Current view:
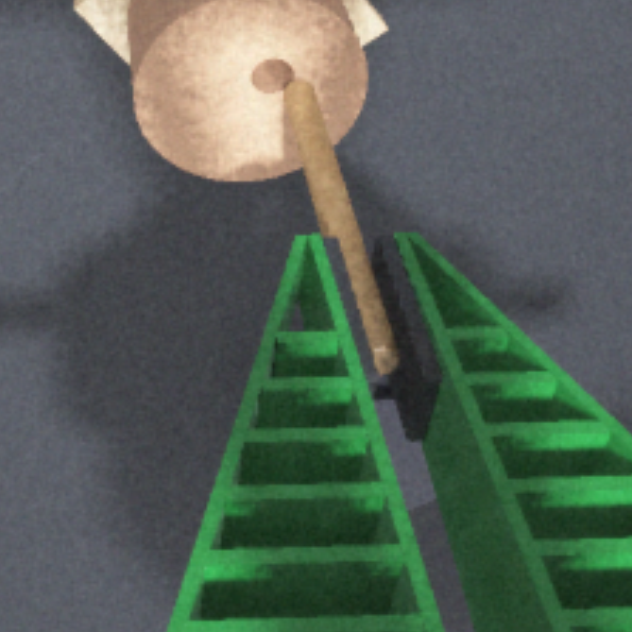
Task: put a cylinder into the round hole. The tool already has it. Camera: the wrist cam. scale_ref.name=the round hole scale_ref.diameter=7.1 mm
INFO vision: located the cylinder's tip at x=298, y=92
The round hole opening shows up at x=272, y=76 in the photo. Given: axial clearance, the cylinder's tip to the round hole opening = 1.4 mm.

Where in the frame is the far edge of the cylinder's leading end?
x=301, y=103
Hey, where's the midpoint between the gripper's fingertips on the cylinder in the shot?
x=350, y=266
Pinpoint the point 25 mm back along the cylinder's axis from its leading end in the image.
x=328, y=192
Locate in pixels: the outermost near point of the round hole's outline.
x=267, y=59
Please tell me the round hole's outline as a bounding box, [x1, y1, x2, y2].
[250, 58, 293, 93]
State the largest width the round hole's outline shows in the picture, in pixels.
43
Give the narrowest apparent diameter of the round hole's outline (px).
34
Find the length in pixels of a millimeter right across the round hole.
6.1
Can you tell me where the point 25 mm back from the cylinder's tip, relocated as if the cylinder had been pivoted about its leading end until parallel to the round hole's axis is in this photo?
x=328, y=192
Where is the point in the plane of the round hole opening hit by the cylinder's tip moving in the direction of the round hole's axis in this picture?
x=296, y=87
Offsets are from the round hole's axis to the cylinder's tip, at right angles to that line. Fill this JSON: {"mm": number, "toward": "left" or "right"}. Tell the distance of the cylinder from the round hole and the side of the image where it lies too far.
{"mm": 3.4, "toward": "right"}
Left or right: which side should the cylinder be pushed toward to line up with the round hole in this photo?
left
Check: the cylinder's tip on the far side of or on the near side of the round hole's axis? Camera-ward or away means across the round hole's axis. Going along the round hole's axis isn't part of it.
far side
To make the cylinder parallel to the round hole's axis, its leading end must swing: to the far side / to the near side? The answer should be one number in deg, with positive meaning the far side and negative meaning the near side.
0
